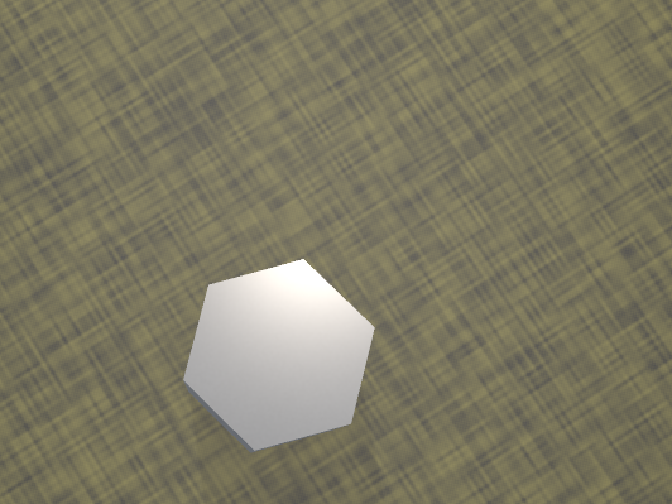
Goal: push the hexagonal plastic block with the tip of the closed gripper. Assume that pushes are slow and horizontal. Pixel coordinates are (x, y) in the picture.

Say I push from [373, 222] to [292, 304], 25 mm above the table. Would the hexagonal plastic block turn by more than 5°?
Yes
